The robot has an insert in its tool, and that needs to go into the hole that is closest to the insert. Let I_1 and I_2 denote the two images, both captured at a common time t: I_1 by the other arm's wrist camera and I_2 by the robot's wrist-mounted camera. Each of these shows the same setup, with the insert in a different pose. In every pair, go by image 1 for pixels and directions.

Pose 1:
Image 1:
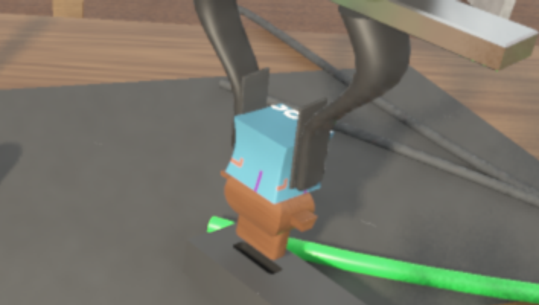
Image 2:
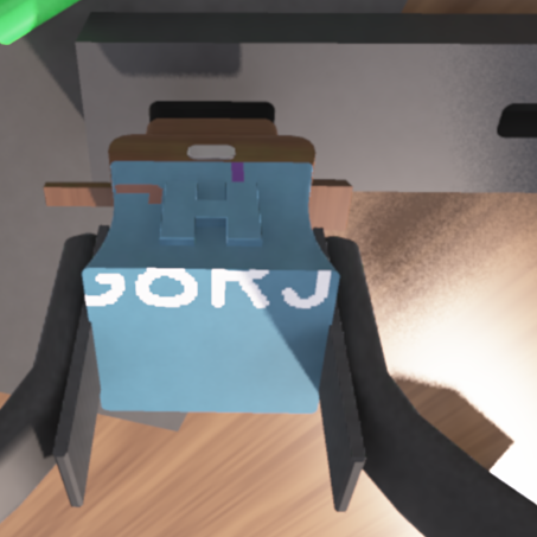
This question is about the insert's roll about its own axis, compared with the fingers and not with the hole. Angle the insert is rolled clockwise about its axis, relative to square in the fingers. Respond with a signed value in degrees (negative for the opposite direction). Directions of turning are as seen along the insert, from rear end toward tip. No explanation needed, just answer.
0

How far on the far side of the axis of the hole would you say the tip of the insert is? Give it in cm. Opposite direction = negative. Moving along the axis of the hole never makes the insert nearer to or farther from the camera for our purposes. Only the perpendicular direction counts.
0.00

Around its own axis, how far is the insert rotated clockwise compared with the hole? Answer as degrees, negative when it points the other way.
0

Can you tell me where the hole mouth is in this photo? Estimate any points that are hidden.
(257,257)

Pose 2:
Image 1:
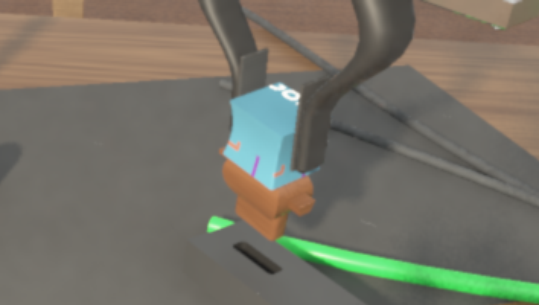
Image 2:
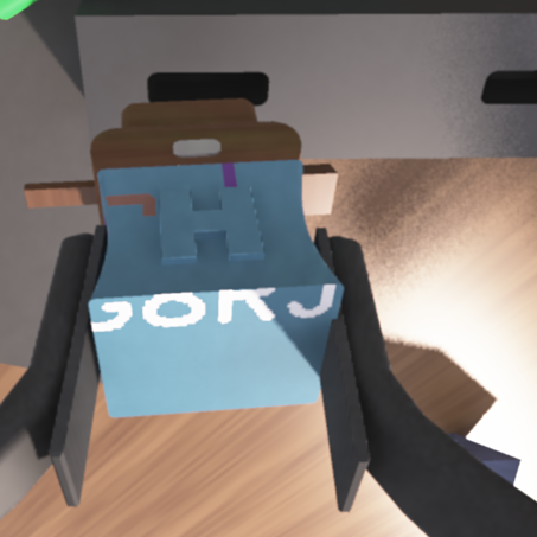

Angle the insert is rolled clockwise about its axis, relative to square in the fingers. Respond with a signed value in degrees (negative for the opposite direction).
0

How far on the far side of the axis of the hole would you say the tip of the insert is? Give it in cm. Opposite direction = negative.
0.31

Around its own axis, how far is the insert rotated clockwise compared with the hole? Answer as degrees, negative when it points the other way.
0

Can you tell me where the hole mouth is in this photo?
(257,257)

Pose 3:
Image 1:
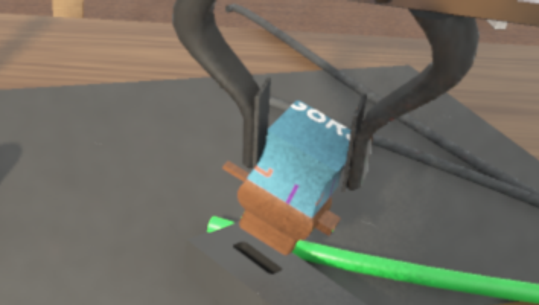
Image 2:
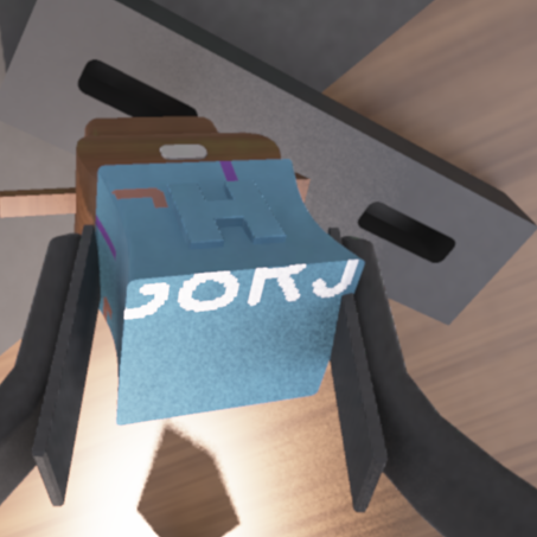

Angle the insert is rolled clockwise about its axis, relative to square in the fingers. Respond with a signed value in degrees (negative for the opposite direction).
8

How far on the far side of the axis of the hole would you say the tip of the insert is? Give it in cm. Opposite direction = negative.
-0.21

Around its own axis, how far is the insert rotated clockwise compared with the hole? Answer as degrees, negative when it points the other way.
-22

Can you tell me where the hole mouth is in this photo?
(257,257)

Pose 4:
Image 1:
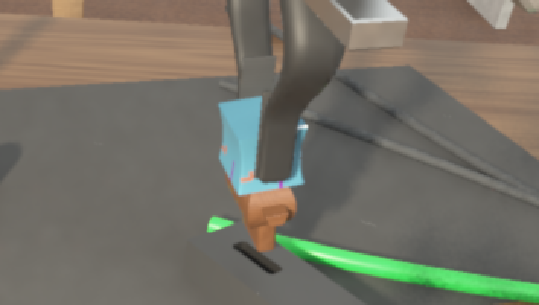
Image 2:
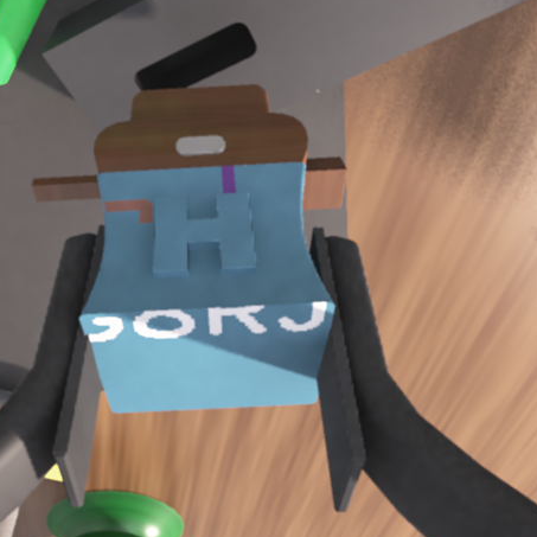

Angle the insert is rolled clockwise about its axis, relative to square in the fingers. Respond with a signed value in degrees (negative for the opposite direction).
-3

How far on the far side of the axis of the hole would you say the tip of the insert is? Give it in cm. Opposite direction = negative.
-0.14

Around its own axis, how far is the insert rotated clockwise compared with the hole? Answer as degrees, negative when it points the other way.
25

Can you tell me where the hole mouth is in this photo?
(257,257)

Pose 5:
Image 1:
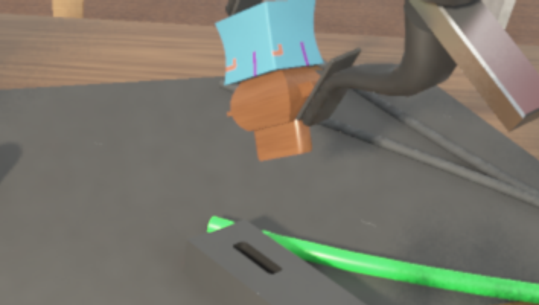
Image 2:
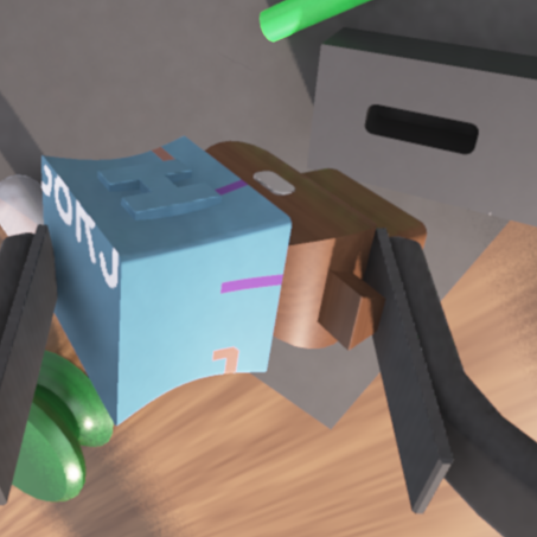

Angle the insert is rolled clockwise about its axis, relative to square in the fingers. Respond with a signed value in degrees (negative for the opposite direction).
9

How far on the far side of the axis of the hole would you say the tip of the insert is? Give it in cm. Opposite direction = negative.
0.12

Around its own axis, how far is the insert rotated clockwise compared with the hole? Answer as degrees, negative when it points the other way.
0

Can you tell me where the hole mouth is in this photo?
(257,257)
